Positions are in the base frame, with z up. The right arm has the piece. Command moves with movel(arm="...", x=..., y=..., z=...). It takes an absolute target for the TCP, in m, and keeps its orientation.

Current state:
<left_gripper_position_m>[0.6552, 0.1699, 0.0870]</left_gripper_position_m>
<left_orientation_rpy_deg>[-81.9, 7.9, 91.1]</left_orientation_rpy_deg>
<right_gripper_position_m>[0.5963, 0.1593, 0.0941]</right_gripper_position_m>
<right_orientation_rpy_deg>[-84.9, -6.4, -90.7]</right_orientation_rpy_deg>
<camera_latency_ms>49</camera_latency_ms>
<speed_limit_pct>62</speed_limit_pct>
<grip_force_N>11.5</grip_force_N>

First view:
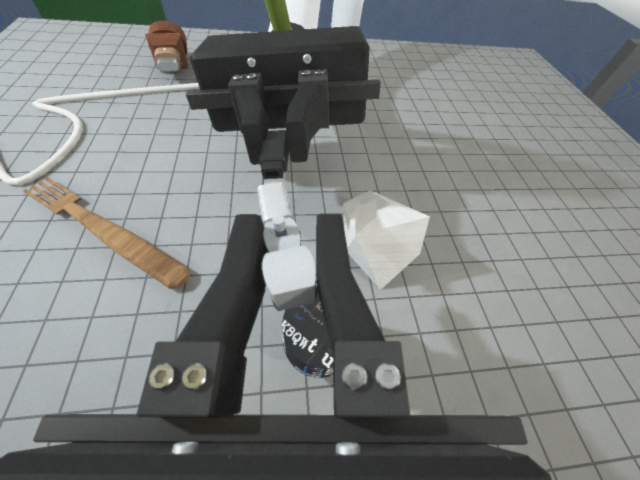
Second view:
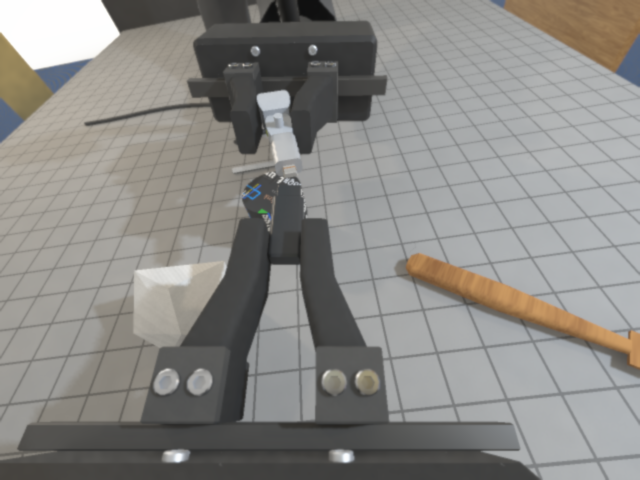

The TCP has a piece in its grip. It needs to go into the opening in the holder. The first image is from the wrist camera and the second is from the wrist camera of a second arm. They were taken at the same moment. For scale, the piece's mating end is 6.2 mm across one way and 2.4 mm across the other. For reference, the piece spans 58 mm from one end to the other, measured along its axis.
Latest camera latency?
49 ms

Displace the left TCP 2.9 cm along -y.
movel(arm="left", x=0.6552, y=0.1409, z=0.0870)
